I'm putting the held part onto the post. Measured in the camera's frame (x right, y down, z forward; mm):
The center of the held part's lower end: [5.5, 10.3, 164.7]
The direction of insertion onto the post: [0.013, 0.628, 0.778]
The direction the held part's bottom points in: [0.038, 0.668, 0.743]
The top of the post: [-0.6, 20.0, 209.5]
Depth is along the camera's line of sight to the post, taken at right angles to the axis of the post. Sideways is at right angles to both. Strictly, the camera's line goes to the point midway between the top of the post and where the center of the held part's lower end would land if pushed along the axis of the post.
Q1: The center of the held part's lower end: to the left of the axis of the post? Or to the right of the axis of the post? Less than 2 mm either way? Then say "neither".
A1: right
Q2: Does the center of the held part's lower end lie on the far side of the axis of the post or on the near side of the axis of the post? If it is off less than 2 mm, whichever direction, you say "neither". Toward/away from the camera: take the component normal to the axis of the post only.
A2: near side
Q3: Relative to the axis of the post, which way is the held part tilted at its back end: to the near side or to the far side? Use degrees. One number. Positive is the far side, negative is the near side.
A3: +3
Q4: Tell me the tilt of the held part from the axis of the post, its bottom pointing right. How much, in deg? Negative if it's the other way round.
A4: +1
